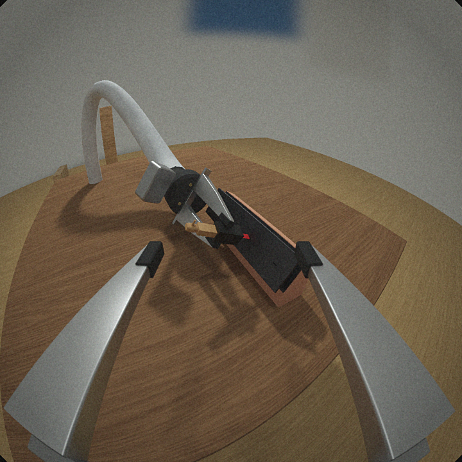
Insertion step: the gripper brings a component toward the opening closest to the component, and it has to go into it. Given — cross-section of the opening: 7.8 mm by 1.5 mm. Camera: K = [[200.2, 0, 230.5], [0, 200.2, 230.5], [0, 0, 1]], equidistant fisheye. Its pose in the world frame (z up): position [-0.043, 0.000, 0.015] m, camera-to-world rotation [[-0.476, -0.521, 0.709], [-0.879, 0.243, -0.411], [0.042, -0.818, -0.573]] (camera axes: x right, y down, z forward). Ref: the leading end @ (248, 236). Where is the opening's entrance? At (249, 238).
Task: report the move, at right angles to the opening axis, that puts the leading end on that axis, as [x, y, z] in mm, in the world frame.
[-1.2, 0.4, -0.6]

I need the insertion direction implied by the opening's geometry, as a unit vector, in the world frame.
[0.00, -0.85, -0.53]

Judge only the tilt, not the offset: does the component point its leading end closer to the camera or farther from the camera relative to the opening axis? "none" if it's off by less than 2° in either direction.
closer

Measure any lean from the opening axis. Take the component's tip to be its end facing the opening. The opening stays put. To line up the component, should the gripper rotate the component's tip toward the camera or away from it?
Rotate the tip 6° away from the camera.

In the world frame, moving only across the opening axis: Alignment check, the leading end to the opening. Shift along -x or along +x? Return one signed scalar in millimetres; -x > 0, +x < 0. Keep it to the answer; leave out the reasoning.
1

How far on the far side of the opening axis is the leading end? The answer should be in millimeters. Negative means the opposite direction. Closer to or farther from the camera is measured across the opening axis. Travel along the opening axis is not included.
1

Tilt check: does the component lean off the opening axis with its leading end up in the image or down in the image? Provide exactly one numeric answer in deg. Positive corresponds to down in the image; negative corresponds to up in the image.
-6

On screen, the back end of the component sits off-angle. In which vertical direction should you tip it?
Up

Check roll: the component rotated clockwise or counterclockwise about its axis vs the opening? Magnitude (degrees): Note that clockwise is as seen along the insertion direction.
Hard to tell from this view: somewhere between 29° clockwise and 27° counterclockwise. A closer look or another angle would help.

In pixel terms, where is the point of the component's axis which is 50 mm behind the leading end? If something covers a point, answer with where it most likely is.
(215, 231)

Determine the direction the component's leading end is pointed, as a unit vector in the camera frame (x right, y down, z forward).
[0.81, 0.14, 0.56]

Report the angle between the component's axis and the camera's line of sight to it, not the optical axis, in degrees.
51°

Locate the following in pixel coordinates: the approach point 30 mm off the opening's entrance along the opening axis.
(232, 232)

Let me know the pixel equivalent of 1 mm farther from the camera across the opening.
0.6

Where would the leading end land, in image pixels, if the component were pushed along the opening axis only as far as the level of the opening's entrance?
(248, 237)

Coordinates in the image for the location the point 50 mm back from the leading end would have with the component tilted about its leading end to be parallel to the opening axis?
(218, 227)
